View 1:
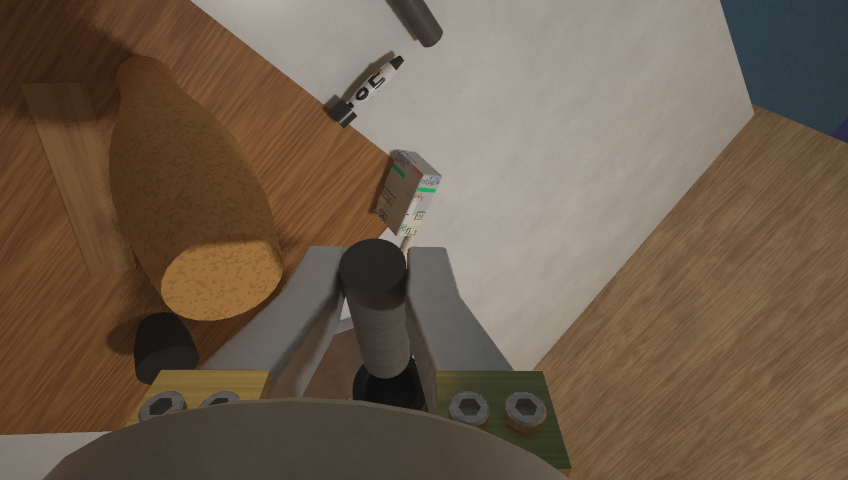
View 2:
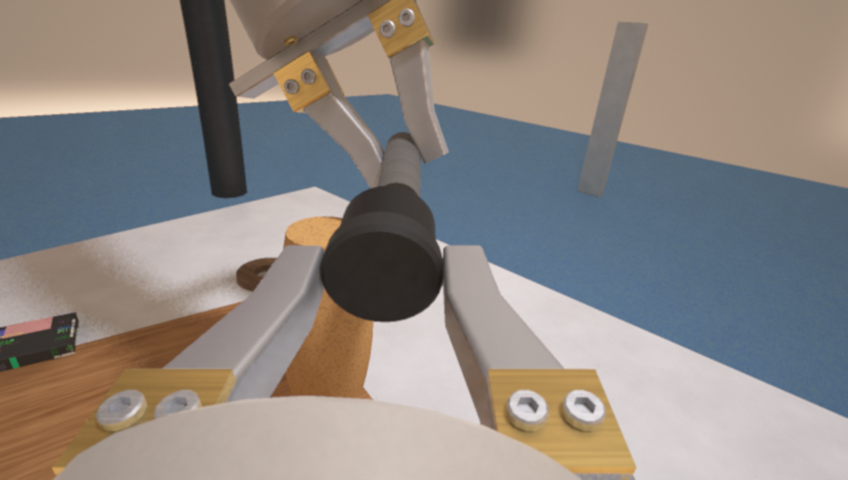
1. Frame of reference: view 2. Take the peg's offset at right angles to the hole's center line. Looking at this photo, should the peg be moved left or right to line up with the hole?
It should be moved left.

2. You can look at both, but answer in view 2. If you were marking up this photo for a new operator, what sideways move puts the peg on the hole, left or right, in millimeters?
Left, 1.5 mm

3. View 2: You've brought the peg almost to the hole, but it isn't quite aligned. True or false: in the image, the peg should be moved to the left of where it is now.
True

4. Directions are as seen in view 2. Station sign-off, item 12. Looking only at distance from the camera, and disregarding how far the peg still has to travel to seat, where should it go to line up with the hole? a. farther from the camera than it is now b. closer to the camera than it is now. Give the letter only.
b

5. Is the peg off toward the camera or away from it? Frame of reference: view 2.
away
